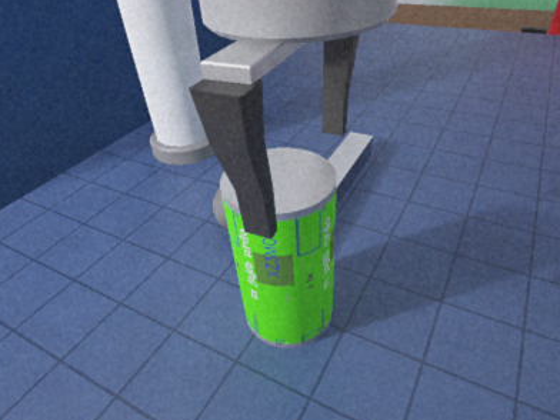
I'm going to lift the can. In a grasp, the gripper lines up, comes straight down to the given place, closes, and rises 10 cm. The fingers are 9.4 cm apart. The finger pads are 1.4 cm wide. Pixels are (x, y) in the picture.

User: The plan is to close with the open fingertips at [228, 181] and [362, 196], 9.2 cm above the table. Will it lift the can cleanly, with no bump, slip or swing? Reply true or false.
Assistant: false
